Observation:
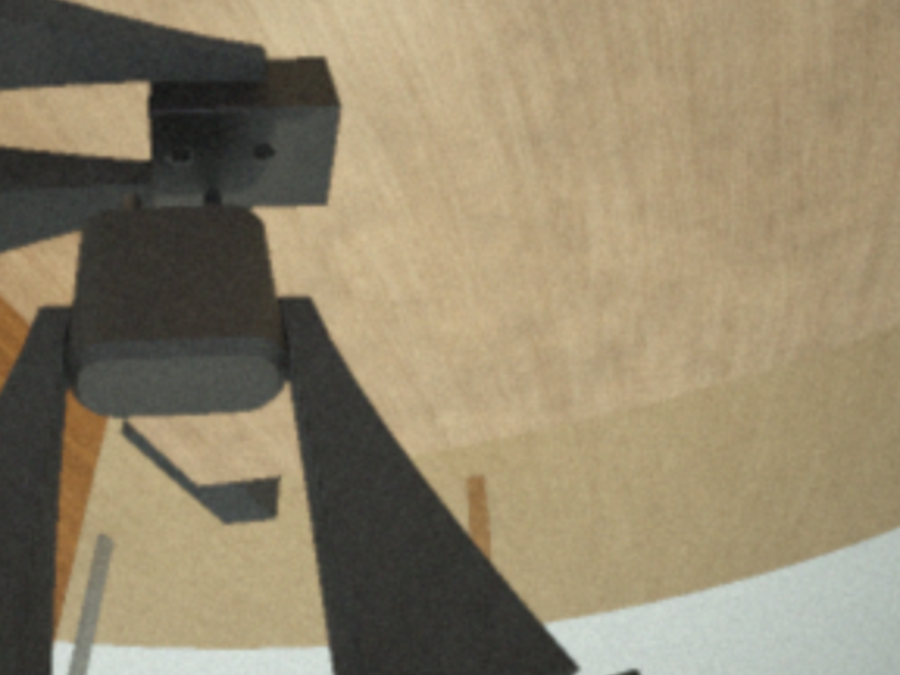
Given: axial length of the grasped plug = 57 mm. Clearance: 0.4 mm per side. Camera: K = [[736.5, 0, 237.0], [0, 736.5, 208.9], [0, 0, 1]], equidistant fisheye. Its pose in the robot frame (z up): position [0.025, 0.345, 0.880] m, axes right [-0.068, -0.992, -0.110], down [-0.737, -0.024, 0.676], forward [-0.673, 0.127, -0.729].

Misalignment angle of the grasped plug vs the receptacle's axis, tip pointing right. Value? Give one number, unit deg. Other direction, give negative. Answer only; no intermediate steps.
0

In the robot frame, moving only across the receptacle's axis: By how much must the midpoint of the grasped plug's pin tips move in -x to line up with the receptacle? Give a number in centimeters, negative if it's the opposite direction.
-1.10

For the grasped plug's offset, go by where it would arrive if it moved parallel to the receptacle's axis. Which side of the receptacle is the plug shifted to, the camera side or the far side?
The far side, 11.7 mm.

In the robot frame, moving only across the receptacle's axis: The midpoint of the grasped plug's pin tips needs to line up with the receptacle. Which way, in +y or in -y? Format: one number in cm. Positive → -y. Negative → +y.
1.28

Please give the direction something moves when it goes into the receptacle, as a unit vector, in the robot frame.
[0.02, 0.19, -0.98]

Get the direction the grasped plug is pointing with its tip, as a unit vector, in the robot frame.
[-0.06, 0.20, -0.98]

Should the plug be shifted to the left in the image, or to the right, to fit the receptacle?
It should be shifted to the right.

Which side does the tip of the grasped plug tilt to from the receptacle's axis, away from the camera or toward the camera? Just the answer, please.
Away

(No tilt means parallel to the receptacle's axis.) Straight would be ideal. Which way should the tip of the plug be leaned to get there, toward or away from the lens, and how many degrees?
Toward the lens, 5°

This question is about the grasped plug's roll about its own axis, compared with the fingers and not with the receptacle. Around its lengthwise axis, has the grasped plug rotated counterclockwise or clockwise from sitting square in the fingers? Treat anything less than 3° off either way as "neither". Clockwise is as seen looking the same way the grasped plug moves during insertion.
neither

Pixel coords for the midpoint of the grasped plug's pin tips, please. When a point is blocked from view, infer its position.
(172, 196)

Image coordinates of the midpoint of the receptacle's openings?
(222, 155)

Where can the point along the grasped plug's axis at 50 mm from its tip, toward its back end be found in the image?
(176, 358)

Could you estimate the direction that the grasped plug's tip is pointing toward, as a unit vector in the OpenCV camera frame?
[-0.08, -0.62, 0.78]

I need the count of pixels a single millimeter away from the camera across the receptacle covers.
3.4

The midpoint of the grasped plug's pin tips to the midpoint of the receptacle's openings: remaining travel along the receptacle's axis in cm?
0.03 cm

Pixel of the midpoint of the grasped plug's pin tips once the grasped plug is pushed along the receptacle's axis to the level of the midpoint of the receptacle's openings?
(172, 196)

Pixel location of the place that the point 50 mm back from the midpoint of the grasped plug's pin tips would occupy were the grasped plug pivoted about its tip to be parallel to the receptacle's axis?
(177, 371)

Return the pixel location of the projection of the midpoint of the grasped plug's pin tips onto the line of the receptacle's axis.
(222, 155)
